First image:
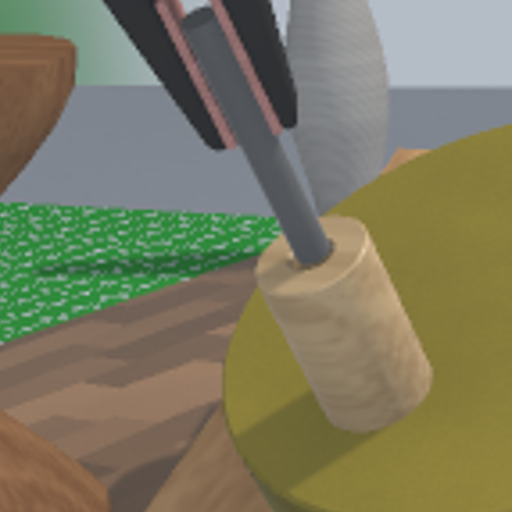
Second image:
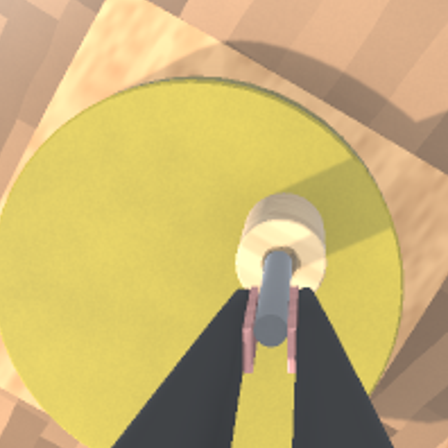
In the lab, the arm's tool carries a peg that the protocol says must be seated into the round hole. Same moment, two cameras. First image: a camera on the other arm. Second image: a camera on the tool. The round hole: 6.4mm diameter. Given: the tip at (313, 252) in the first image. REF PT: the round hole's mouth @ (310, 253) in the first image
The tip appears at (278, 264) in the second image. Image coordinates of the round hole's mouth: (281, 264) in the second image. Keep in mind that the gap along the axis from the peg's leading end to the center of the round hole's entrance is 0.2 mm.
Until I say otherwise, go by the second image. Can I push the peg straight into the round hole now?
Yes. It's lined up and straight, so guide it straight in.

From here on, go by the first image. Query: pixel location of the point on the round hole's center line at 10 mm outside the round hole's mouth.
(284, 200)

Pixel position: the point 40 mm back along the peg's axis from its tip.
(200, 21)

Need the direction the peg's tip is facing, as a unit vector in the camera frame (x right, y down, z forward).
[0.34, 0.73, 0.59]

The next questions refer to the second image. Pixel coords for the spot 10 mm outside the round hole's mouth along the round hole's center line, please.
(279, 277)

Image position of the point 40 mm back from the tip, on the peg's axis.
(270, 329)

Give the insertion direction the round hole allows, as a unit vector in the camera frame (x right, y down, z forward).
[-0.02, -0.26, 0.96]

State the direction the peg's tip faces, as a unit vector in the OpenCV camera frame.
[-0.02, -0.26, 0.96]

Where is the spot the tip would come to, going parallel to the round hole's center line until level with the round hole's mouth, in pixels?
(278, 263)

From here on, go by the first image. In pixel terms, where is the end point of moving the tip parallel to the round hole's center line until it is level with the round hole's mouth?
(313, 252)
